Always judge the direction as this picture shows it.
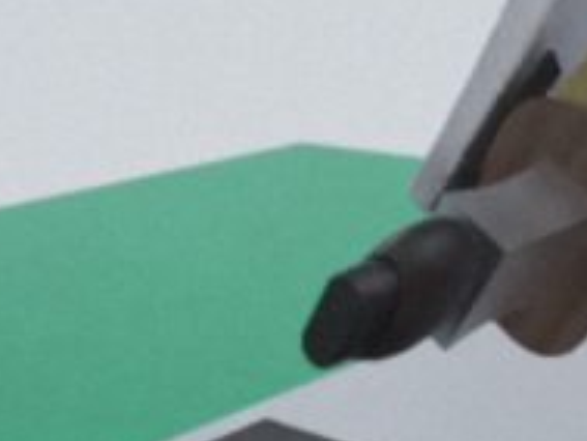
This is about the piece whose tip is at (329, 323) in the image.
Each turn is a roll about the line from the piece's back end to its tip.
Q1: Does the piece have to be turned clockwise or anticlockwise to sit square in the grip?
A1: Anticlockwise
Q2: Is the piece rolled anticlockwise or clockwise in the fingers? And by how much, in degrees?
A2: 14° clockwise
